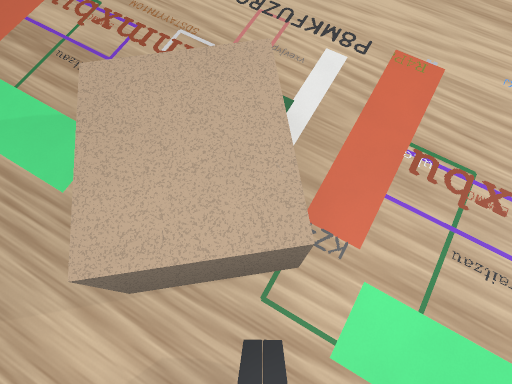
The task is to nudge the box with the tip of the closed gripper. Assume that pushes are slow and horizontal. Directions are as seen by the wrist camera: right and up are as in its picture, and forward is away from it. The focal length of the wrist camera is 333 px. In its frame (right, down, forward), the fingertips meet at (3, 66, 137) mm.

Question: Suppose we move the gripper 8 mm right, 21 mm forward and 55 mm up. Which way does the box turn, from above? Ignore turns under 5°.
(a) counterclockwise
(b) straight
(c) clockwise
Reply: a

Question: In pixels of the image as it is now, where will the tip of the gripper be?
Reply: (279, 213)

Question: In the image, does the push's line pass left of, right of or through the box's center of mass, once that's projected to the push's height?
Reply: Right of it

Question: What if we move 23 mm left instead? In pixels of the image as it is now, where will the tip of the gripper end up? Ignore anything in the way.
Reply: (205, 351)

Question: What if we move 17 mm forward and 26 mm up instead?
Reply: (261, 278)
